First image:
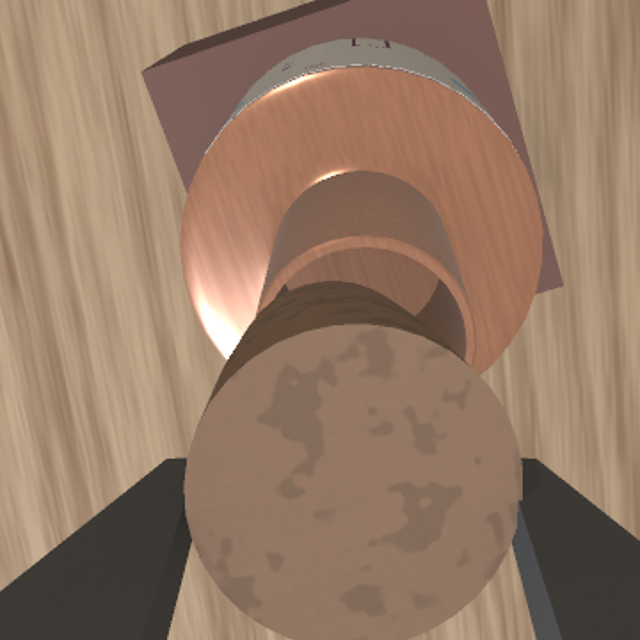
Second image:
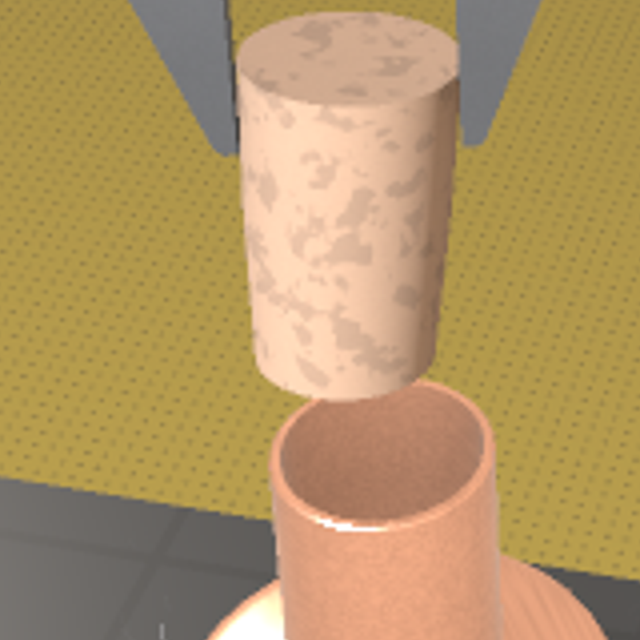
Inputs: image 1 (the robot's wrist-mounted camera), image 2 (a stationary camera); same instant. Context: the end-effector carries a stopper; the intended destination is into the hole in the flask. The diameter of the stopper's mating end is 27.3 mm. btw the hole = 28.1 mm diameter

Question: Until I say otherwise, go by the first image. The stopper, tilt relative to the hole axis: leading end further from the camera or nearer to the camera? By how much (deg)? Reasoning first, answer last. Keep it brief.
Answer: Leading end at [332, 377]
30 mm back along its center line: [345, 445]
If it were straight, that would be at [327, 489]
The difference has a component of 42.4 px nearer to the camera
At about 9.23 px/mm, that's 42.4 / 9.23 = 4.6 mm
Its rear end leans asin(4.6 / 30) = 9° that way, so its leading end points further from the camera
So: 9 degrees further
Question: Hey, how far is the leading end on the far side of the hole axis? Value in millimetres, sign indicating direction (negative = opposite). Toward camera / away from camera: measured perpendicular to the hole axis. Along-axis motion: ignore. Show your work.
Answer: The first image: leading end at [332, 377], hole at [364, 346]
The second image: leading end at [345, 351], hole at [382, 449]
Let g be the gap along the axis, d the offset away from the first image's camera, and s the offset to the right in the first image
s ≈ -4.2 mm
In the first image it looks 3.8 mm out along the axis: 0.34 g + 0.94 d + 0.04 s = 3.8
In the second image it looks 13.5 mm out along the axis: 0.74 g - 0.67 d - 0.06 s = 13.5
Solving: g = 16.4 mm, d = -1.7 mm
So: -1.7
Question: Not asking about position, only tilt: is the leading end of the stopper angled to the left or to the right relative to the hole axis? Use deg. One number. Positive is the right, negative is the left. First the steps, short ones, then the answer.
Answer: Leading end at [332, 377]
30 mm back along its center line: [345, 445]
If it were straight, that would be at [327, 489]
The difference has a component of 18.6 px to the right
At about 10.22 px/mm, that's 18.6 / 10.22 = 1.8 mm
Its rear end leans asin(1.8 / 30) = 3° that way, so its leading end points to the left
So: -3
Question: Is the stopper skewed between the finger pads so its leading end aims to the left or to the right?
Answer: left
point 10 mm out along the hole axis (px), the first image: [365, 372]
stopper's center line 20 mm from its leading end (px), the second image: [348, 222]
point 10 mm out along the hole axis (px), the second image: [379, 394]
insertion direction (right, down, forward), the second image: [-0.05, 0.85, 0.52]
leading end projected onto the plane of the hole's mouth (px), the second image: [352, 442]
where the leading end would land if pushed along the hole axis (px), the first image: [333, 334]
